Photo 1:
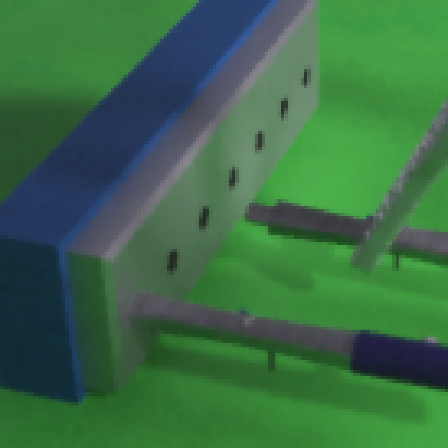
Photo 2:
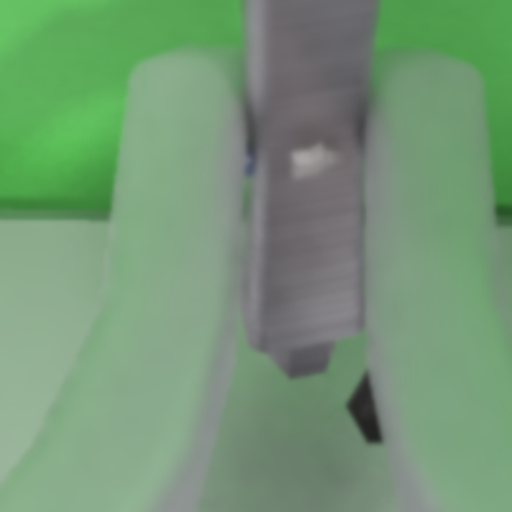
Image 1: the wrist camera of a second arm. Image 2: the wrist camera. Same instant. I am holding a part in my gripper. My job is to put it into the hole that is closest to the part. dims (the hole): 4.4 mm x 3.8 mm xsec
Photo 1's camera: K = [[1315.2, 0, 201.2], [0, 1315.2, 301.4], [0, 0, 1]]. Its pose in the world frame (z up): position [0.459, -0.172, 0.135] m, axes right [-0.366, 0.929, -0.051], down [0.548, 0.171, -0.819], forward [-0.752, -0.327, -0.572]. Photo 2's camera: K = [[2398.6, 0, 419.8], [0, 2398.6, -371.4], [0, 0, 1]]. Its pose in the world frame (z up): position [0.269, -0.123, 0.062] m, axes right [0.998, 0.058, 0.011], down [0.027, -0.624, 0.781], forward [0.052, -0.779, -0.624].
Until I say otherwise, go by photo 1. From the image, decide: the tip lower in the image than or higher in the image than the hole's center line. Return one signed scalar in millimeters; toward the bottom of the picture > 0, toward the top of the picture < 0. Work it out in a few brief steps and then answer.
Tip at (248, 212), hole at (204, 217)
Gap along the axis ≈ 6.5 mm
Pushed straight in, it lands at (214, 206)
Its miss has a component of 12.5 px toward the top of the picture
Scale that way ≈ 5.62 px/mm
Offset = 12.5 / 5.62 = 2.2 mm
So: -2.2

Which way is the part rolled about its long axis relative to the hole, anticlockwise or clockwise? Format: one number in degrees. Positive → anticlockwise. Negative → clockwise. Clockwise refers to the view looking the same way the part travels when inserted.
12

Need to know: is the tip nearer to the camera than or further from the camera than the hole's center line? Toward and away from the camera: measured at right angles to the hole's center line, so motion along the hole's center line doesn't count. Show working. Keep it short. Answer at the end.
Photo 1: tip at (248, 212), hole at (204, 217)
Photo 2: tip at (301, 348), hole at (389, 406)
Let g be the gap along the axis, d the offset away from photo 1's camera, and s the offset downward in photo 1
s ≈ -2.2 mm
In photo 1 it looks 7.6 mm out along the axis: 0.94 g + 0.34 d = 7.6
In photo 2 it looks -4.9 mm across the axis (right is positive): -0.9 d + 0.43 s = -4.9
Solving: g = 6.5 mm, d = 4.4 mm
So: further

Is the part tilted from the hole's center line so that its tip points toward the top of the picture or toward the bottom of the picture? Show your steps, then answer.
Tip at (248, 212)
30 mm back along its center line: (413, 243)
If it were straight, that would be at (413, 238)
The difference has a component of 4.8 px toward the bottom of the picture
At about 5.86 px/mm, that's 4.8 / 5.86 = 0.8 mm
Its back end leans asin(0.8 / 30) = 2° that way, so its tip points toward the top of the picture
So: up

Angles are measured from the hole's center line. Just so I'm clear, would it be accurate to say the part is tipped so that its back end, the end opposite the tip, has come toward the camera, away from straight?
No
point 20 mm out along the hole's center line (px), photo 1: (312, 235)
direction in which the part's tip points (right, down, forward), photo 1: [-0.93, -0.20, 0.30]
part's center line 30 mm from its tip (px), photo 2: (307, 47)
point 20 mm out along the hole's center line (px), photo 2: (409, 250)
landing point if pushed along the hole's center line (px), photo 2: (299, 395)
